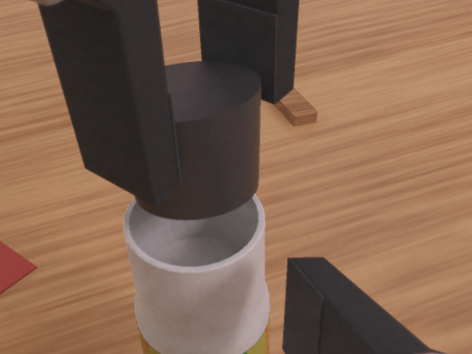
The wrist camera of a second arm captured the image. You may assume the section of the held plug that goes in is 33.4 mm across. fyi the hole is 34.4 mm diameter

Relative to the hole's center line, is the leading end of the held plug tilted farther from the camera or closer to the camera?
Closer
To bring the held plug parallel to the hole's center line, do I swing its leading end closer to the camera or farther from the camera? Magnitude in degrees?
12° farther
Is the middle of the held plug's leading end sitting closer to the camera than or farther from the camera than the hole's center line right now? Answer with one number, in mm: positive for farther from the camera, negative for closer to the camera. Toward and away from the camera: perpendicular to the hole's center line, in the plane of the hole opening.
-1.4
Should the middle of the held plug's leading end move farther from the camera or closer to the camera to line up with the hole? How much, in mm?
1.4 mm farther
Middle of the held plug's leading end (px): [195, 185]
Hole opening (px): [192, 217]
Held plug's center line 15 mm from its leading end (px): [188, 131]
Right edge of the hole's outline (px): [258, 211]
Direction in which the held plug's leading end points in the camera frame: [0.16, 0.85, 0.50]
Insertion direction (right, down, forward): [0.13, 0.74, 0.66]
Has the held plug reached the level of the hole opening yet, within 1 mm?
No
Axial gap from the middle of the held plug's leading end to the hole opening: 12.6 mm
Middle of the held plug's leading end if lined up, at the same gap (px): [189, 182]
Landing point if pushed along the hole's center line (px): [198, 220]
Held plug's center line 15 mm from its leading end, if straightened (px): [191, 138]
